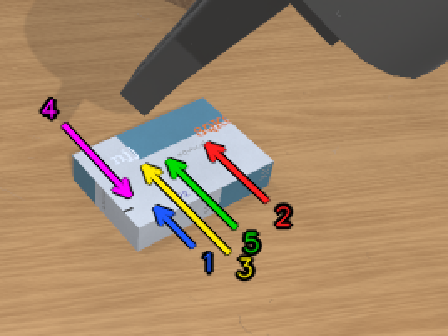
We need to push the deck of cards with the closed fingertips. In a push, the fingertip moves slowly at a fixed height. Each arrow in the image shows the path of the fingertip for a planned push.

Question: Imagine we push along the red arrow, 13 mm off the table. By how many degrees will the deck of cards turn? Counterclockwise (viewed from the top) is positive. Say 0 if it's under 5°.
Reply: 33
